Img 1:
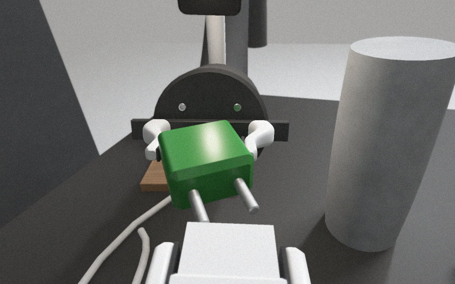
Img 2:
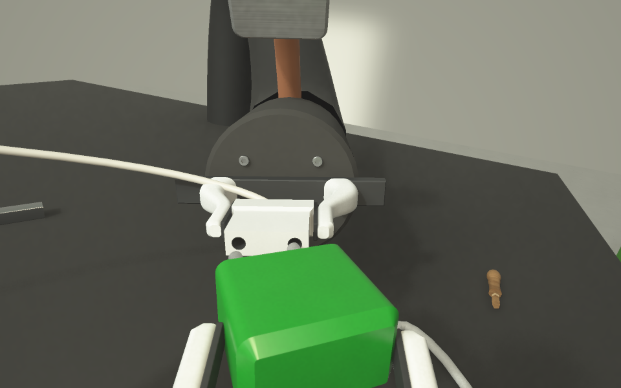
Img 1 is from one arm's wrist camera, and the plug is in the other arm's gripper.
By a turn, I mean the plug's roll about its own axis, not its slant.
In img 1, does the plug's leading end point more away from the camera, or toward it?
toward
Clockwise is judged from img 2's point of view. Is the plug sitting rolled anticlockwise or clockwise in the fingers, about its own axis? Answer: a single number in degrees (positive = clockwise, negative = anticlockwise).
0
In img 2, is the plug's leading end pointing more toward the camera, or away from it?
away
